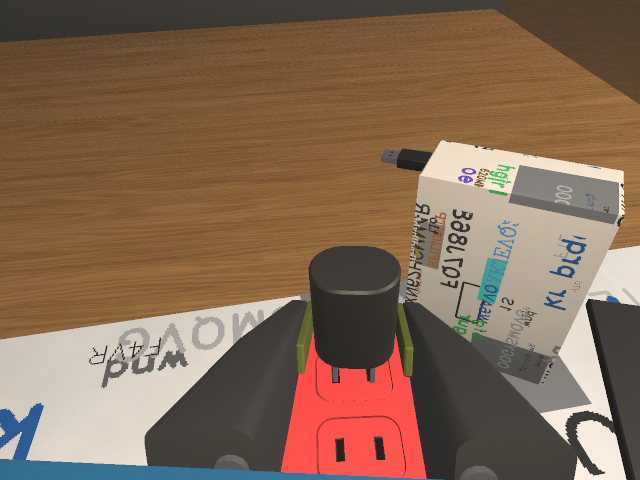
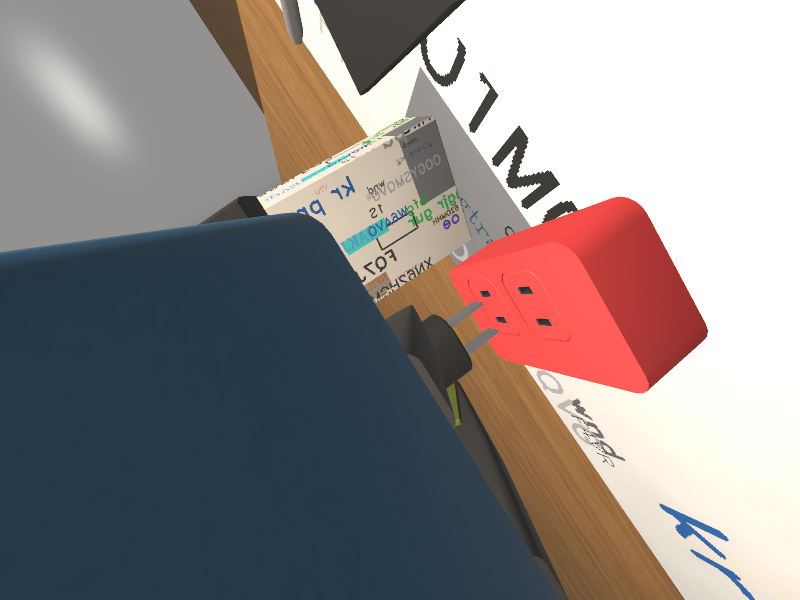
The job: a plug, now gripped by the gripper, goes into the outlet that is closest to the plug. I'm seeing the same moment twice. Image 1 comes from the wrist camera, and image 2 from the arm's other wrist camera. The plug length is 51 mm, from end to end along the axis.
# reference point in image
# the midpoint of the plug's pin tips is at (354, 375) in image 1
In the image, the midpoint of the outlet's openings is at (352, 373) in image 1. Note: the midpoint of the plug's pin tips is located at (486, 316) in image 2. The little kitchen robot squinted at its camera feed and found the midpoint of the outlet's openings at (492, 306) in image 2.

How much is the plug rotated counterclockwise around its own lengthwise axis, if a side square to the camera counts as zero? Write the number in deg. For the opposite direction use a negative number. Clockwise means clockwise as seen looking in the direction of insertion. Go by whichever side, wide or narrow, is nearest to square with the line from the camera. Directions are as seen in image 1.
0

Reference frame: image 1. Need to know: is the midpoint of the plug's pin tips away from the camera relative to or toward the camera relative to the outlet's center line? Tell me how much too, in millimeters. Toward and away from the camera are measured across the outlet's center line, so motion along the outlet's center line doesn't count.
toward, 5.3 mm

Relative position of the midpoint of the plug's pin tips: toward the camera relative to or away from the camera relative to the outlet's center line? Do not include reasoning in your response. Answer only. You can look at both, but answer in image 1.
toward

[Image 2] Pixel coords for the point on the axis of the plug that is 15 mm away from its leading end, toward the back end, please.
(456, 338)

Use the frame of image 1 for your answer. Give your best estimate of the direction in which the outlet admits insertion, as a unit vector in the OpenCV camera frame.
[0.04, 0.76, 0.65]

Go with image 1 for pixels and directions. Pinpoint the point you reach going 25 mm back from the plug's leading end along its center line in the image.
(354, 329)

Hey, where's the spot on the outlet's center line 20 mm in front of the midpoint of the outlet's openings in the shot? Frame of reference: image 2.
(454, 334)

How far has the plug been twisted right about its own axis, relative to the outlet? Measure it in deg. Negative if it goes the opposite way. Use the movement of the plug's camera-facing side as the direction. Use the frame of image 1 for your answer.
-5

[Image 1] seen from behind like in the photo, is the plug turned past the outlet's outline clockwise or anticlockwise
clockwise

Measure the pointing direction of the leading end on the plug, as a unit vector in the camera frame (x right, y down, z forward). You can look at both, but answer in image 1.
[0.05, 0.76, 0.64]

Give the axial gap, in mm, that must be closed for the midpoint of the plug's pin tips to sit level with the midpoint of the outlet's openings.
6.7 mm

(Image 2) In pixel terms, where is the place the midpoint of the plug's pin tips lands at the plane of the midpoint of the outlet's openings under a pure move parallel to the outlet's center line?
(499, 306)

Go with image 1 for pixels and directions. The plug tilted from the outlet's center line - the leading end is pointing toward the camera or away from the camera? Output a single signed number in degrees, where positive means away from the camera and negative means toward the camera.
0

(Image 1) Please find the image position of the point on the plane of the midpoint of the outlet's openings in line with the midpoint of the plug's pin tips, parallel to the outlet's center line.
(353, 386)
